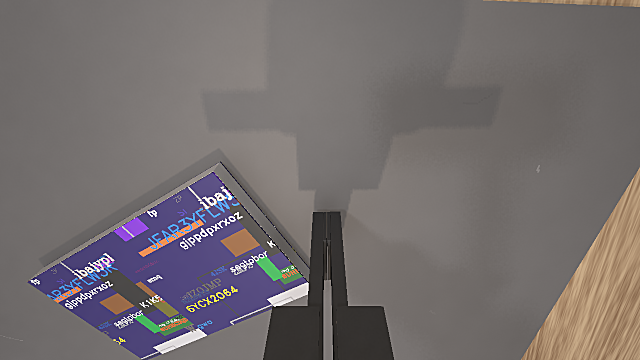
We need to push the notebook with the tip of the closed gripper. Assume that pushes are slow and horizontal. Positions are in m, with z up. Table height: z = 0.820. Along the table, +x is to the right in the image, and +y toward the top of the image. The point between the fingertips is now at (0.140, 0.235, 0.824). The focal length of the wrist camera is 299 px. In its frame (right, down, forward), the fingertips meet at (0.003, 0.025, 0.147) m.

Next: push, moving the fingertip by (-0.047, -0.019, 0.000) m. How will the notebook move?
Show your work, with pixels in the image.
The push goes from (326, 231) to (235, 259).
In the image, it goes mostly left.
The center of mass is at (175, 278).
The push's line passes through the center of mass.
Pushing left, through the center of mass, slides it with almost no turn.
Answer: It slides along with almost no turn.
